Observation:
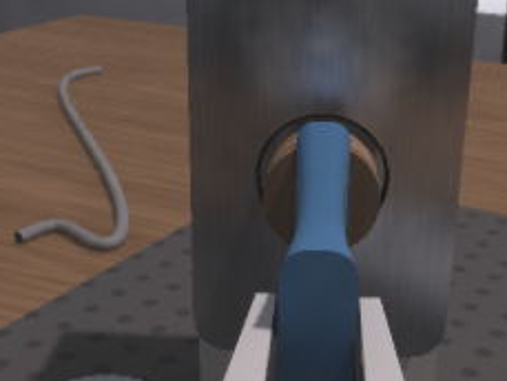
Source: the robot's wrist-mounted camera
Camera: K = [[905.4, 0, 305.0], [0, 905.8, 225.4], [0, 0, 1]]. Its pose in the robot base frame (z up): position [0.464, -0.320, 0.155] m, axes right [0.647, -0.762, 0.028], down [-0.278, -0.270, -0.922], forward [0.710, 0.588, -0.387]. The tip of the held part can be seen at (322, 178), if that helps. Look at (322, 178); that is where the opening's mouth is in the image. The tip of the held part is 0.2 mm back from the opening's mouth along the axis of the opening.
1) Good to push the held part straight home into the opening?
Yes. It's lined up and straight, so guide it straight in.

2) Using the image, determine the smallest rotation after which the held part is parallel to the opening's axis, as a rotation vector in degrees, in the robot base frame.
[0, 0, 0]

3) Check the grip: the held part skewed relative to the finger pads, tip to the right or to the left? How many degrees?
0 deg
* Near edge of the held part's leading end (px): (324, 128)
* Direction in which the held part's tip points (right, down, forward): [0.03, -0.39, 0.92]
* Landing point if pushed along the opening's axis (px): (322, 178)
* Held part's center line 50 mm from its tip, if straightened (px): (318, 272)
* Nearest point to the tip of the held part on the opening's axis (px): (322, 178)
